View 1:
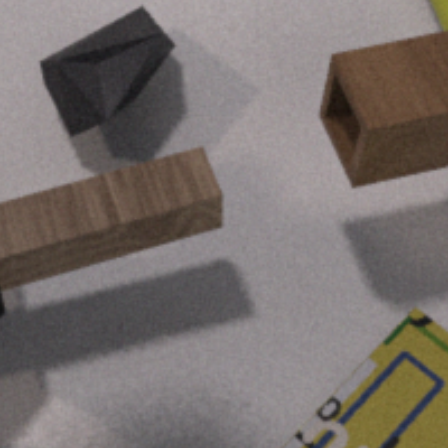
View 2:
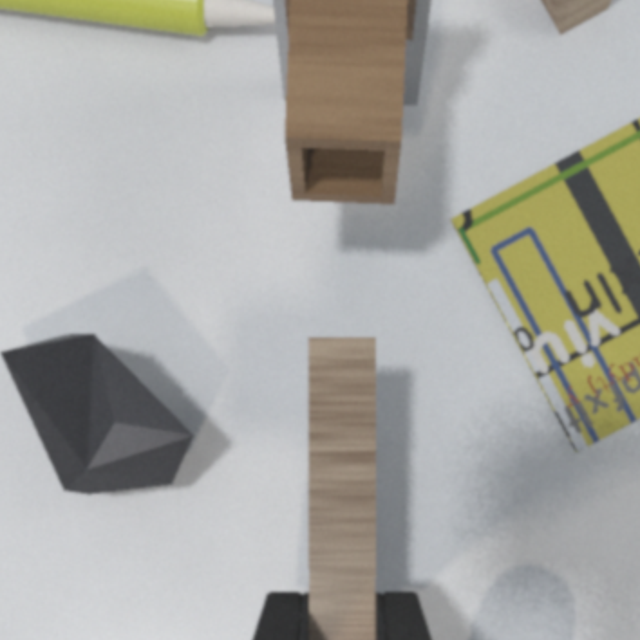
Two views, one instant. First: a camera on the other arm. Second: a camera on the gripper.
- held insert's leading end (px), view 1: (212, 187)
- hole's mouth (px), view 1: (342, 122)
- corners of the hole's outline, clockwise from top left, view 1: (334, 72), (361, 127), (349, 170), (324, 117)
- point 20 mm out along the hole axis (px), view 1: (235, 145)
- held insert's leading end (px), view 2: (342, 347)
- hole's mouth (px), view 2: (343, 173)
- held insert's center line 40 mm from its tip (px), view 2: (342, 581)
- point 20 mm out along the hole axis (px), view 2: (338, 298)
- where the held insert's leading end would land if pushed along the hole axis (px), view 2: (347, 208)
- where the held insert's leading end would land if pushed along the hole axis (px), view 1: (335, 160)

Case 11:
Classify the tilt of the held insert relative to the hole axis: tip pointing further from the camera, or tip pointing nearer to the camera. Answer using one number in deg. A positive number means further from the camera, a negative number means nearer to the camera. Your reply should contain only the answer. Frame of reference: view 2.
-2.8

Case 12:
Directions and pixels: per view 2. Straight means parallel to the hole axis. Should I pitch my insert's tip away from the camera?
Yes.

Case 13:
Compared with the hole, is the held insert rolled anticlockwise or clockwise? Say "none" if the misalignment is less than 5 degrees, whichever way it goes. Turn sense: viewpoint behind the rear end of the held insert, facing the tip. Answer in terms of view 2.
none

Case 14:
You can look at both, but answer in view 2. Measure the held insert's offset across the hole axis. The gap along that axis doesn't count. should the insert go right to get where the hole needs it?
no

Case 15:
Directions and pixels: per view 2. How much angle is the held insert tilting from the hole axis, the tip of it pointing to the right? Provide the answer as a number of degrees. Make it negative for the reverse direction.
-2.3

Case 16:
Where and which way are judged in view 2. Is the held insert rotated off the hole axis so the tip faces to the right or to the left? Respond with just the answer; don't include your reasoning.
left

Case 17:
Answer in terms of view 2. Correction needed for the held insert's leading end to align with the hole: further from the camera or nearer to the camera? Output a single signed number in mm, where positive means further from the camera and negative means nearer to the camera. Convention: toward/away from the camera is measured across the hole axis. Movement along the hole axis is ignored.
-11

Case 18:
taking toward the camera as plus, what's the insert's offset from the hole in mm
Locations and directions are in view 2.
-11 mm

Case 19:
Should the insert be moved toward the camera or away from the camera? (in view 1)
toward the camera
